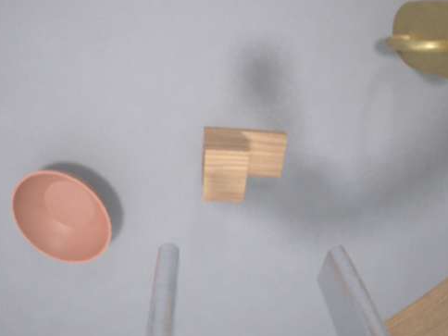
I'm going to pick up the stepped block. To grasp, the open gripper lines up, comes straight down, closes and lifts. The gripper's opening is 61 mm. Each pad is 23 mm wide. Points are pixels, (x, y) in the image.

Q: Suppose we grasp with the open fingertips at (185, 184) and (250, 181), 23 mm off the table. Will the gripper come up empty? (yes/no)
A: no
